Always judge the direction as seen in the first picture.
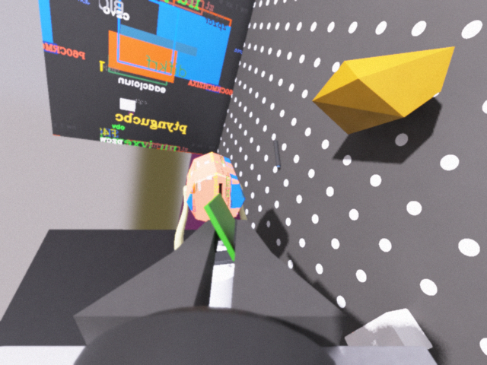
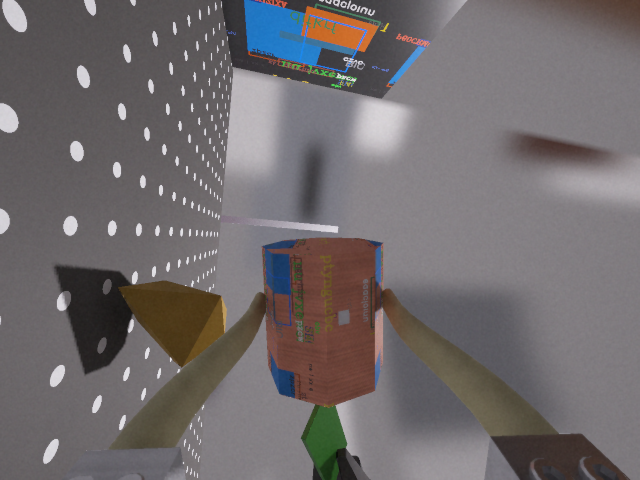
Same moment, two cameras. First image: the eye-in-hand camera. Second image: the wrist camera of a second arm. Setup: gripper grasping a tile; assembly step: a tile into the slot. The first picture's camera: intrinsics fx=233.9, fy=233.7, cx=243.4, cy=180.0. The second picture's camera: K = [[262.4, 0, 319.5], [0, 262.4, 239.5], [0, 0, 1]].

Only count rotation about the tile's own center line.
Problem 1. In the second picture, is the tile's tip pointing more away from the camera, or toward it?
Toward

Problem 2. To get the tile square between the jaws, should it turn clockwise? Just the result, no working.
Yes
